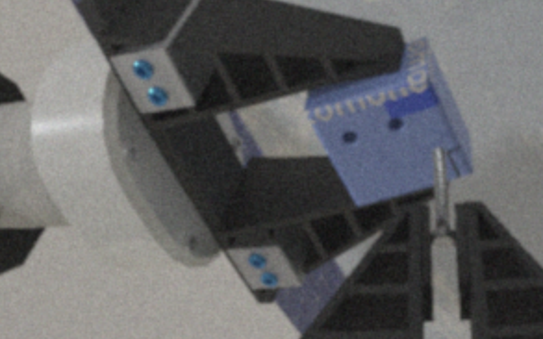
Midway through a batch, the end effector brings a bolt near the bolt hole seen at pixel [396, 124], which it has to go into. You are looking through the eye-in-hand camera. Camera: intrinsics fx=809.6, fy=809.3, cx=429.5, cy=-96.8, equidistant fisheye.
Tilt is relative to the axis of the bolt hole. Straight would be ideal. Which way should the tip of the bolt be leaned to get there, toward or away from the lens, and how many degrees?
Away from the lens, 10°
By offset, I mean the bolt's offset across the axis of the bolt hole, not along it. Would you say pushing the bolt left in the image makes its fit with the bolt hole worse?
No
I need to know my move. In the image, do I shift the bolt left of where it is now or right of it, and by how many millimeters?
Left of it, 9.8 mm
